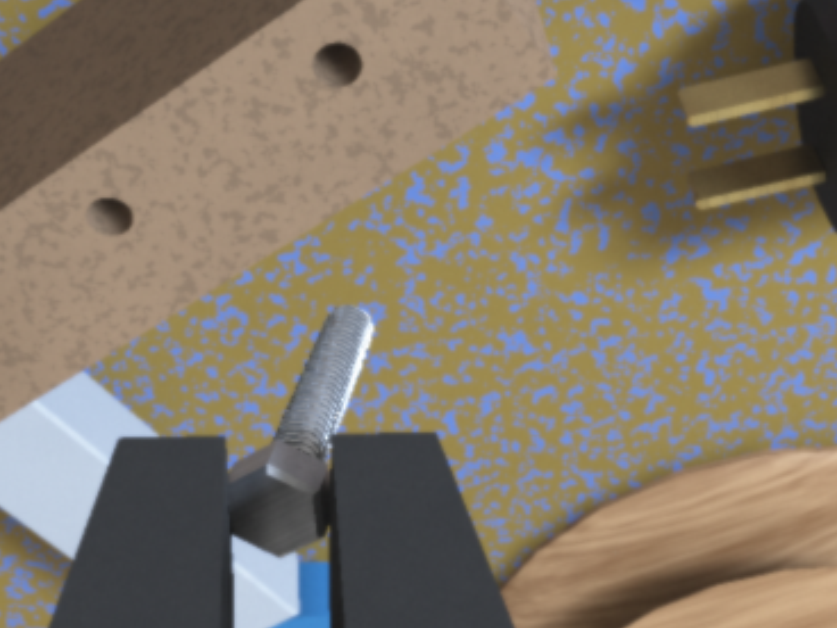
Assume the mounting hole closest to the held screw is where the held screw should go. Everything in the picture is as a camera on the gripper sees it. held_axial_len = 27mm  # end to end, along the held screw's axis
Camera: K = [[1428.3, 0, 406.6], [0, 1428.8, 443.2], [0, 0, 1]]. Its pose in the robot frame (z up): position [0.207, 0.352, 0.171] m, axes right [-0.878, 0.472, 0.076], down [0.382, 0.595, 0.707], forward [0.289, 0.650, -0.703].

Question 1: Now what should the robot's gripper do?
Swing the held screw's tail end 12° right and 14° away from the camera, pivoting on its tip. Move the held screw 1 mm right. Then push it straight in.

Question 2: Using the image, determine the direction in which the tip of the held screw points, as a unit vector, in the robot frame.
[-0.08, 0.31, -0.95]

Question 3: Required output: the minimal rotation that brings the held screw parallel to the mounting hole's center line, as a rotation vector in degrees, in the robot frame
[-18, -5, 0]

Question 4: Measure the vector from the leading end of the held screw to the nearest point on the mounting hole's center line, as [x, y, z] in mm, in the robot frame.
[-0.4, 0.7, 0.0]
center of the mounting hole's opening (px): (337, 65)
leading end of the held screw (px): (349, 326)
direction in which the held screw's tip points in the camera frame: [0.15, -0.51, 0.85]
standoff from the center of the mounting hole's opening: 40 mm
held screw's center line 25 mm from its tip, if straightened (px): (367, 571)
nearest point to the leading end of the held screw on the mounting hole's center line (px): (358, 330)
